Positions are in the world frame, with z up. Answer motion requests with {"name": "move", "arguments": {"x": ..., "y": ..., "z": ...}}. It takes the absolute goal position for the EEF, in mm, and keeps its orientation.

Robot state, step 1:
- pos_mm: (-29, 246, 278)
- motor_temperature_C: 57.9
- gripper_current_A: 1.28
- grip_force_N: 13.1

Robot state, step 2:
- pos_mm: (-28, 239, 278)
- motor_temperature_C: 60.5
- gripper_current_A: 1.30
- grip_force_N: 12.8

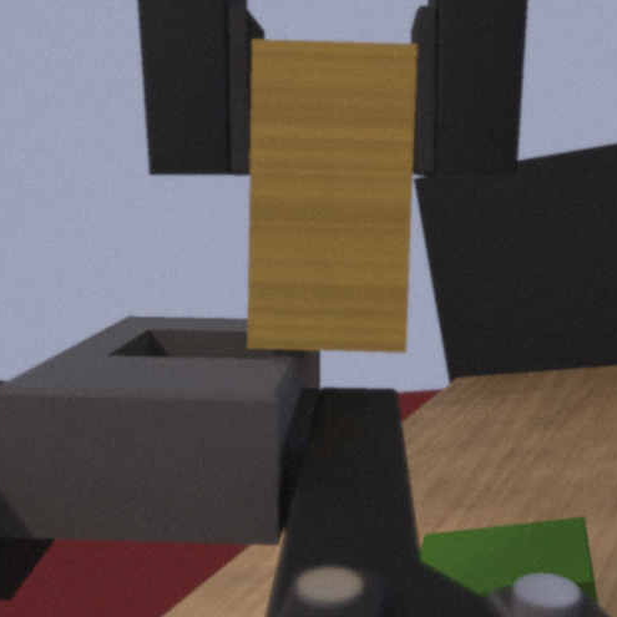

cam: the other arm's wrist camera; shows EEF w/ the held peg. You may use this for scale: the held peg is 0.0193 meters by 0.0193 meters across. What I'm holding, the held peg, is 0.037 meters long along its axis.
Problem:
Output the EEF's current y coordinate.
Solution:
239 mm
